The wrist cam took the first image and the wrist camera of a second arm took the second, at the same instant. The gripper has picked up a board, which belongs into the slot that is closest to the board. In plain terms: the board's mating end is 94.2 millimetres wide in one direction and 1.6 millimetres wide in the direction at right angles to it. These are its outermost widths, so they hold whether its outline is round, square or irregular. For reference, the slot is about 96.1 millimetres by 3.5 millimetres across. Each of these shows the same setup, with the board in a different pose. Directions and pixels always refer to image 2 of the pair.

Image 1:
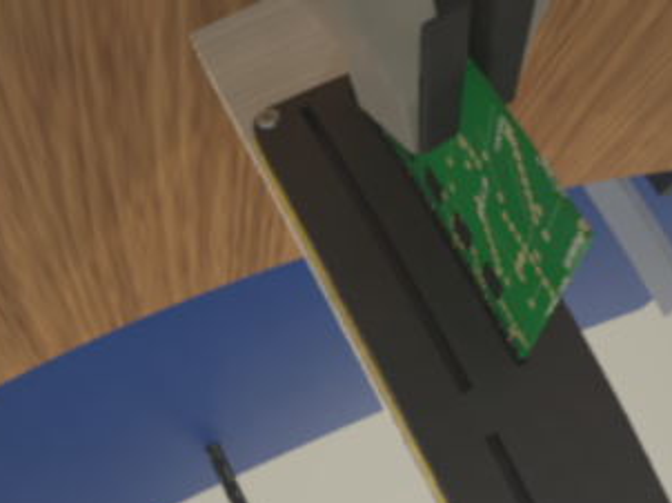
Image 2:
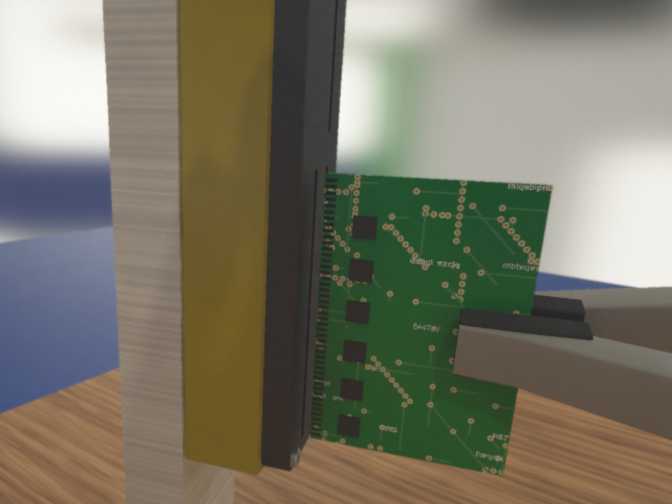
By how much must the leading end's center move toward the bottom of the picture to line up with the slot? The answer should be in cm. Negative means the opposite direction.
0.0
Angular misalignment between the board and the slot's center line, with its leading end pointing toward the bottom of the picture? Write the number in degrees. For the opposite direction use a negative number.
0
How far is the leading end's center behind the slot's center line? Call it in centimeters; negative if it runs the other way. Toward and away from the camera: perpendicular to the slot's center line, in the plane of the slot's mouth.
0.0
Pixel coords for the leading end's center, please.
(317, 313)

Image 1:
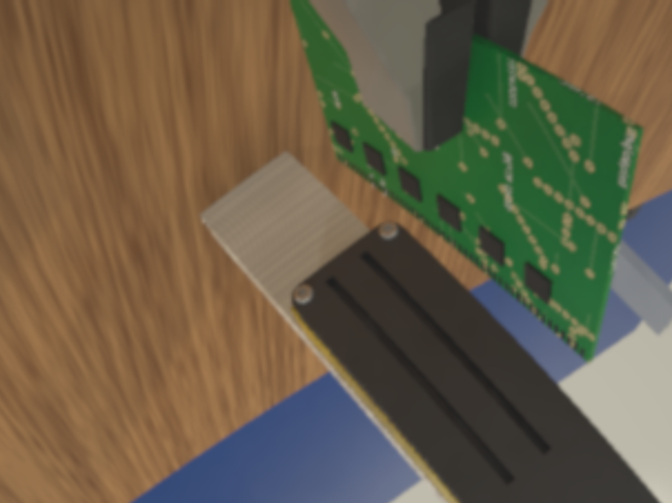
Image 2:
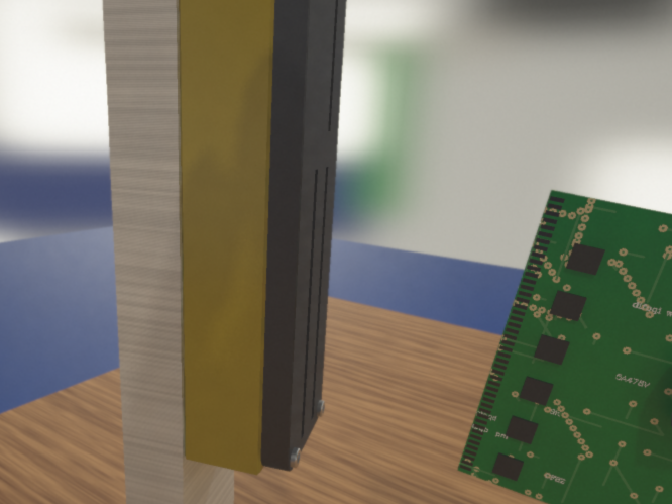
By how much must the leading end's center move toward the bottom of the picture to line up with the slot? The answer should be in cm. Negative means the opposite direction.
-0.1
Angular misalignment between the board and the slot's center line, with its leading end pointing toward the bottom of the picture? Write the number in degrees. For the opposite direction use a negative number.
-9
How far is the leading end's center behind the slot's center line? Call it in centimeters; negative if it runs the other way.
-0.3
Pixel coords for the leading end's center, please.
(499, 342)
